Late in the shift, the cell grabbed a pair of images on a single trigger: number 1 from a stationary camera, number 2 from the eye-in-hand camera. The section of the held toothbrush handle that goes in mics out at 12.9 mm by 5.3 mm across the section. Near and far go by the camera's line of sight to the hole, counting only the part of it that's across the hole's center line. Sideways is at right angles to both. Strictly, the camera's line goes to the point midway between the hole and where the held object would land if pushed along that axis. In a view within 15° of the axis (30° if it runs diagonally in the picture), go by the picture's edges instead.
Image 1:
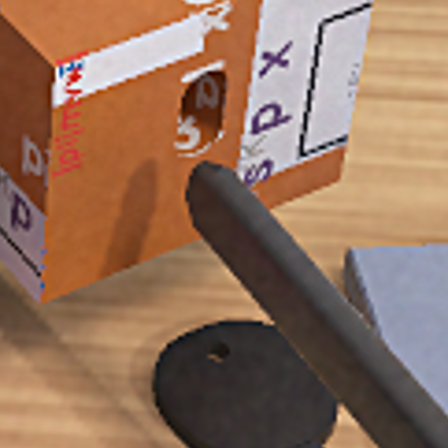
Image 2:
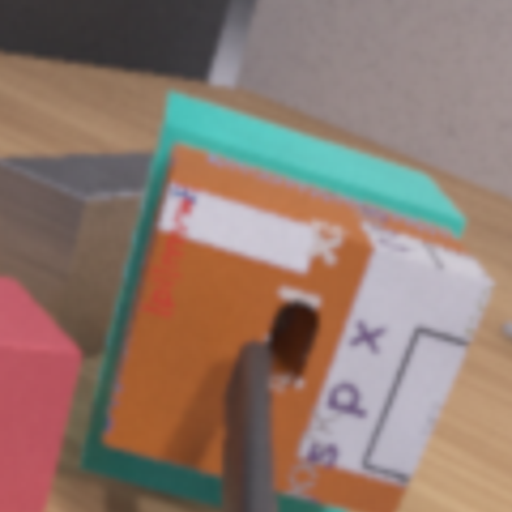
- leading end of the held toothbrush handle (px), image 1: (196, 179)
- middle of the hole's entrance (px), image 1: (202, 113)
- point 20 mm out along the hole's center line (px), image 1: (288, 195)
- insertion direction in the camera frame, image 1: [-0.44, -0.53, 0.72]
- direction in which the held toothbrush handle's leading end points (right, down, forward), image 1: [-0.45, -0.64, 0.62]
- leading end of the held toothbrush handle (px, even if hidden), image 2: (246, 364)
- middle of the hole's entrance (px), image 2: (288, 345)
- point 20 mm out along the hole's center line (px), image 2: (297, 384)
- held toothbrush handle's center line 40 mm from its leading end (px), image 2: (247, 495)
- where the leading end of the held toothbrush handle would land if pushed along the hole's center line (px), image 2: (244, 348)
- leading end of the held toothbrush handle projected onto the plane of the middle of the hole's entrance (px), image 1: (159, 143)
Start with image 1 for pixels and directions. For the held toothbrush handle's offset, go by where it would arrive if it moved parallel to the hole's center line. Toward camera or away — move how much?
2.3 mm away from the camera.
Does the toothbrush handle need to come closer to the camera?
No.
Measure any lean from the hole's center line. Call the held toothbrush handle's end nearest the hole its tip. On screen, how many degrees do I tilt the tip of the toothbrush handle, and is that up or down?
4.7°, down
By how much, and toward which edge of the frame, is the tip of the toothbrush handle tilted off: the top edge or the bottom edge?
4.7° toward the top edge
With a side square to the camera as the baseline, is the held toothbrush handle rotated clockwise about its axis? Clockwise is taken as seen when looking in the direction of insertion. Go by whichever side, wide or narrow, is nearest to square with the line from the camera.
yes
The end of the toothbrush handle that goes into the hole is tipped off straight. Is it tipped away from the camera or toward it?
toward
